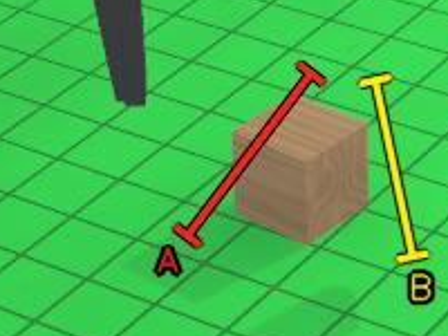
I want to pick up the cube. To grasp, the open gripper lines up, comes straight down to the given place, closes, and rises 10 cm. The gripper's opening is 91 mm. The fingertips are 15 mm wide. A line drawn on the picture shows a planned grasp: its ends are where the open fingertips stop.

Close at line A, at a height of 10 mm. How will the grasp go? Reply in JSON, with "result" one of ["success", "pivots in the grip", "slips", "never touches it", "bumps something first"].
{"result": "slips"}
